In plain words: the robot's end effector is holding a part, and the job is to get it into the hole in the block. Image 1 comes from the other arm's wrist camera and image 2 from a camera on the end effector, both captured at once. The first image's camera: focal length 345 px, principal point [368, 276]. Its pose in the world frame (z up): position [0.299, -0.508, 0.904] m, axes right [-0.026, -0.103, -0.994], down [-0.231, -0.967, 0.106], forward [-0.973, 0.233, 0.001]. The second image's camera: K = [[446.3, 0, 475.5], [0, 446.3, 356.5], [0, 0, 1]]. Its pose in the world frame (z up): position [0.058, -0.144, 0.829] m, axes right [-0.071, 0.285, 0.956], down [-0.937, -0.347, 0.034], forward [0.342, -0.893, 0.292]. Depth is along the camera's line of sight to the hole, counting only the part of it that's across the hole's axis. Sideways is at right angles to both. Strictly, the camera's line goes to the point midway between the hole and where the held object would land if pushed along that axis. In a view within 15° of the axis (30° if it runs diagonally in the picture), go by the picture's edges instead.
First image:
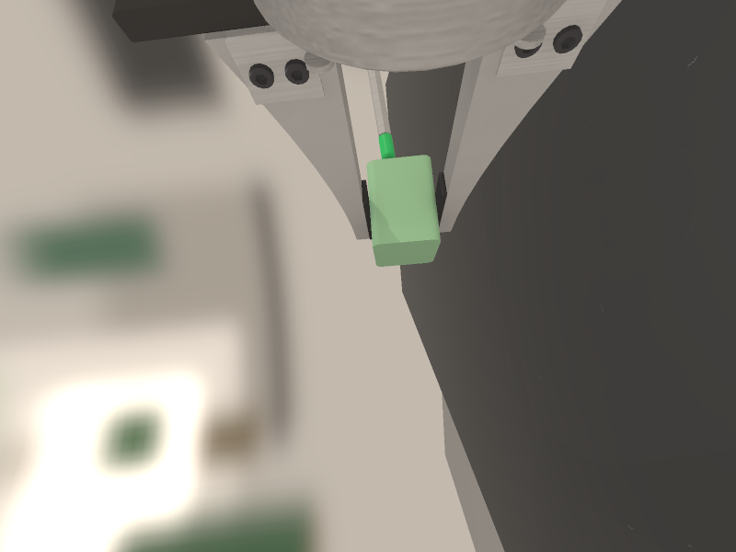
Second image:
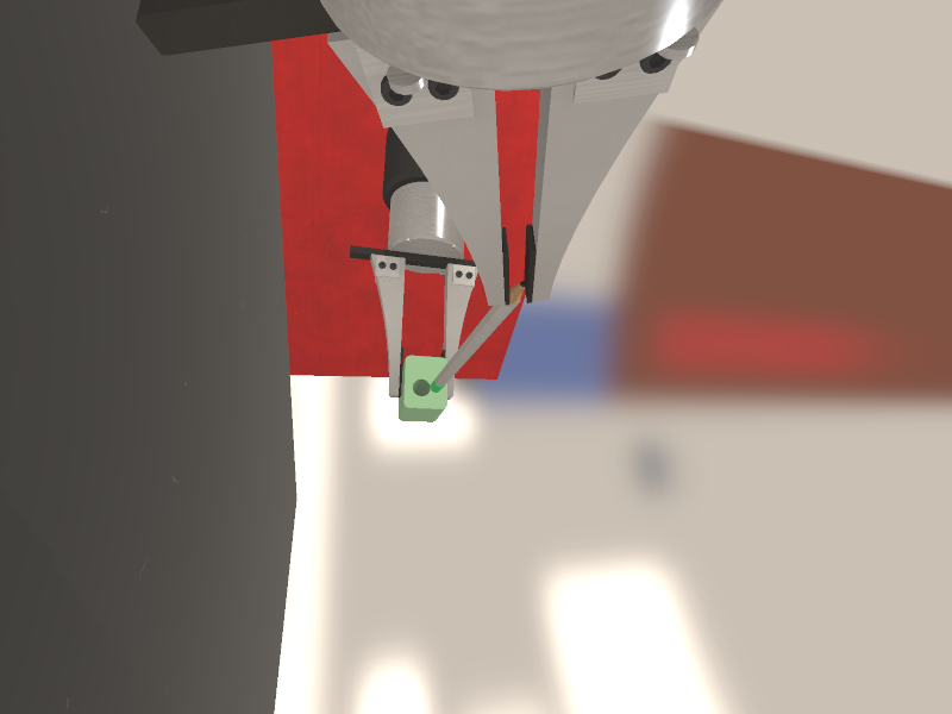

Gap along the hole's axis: 16.5 mm
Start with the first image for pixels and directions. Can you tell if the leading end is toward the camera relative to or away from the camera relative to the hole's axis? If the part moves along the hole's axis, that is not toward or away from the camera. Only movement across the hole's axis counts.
Away
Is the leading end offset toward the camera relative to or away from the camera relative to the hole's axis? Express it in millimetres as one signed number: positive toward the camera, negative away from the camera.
-4.2
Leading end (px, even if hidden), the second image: [435, 387]
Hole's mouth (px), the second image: [421, 387]
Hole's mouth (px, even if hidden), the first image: [404, 181]
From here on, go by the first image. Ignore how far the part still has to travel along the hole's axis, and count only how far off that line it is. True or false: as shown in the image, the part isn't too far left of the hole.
False
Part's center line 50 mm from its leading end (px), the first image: [375, 79]
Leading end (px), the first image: [388, 158]
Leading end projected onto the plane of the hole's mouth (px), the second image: [431, 394]
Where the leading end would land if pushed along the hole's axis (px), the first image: [391, 187]
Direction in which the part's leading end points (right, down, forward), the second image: [-0.32, 0.34, 0.88]
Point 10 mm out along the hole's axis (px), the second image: [423, 383]
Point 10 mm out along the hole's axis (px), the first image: [402, 163]
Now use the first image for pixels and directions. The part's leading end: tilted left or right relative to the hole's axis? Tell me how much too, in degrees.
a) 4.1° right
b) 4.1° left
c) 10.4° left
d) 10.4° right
a
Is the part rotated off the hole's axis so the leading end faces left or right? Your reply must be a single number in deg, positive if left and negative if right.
-4.1
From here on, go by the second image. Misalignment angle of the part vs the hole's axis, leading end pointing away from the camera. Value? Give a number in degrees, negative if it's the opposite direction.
-1.8
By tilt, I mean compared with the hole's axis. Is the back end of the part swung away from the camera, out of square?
Yes
